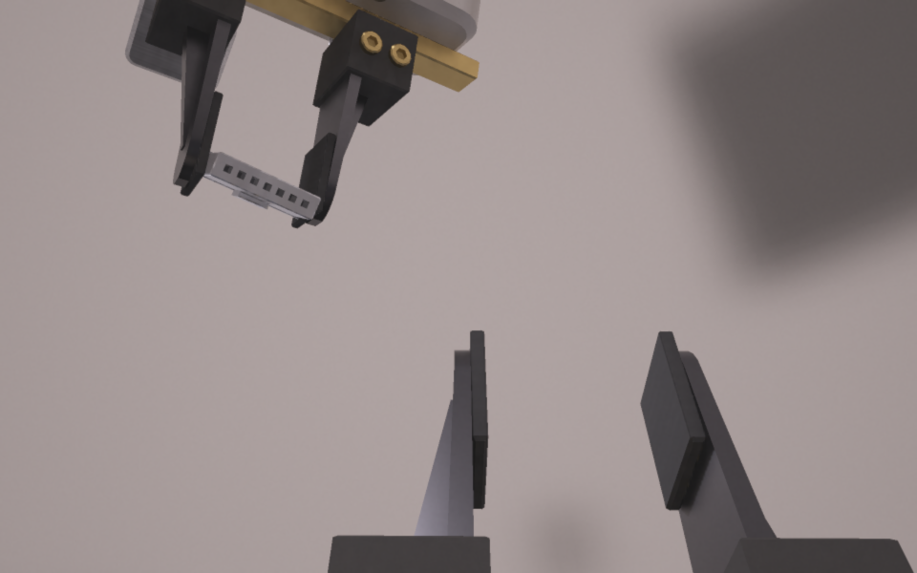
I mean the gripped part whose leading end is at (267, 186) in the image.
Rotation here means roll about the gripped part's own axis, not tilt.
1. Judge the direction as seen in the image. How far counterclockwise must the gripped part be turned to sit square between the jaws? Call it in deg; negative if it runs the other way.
7
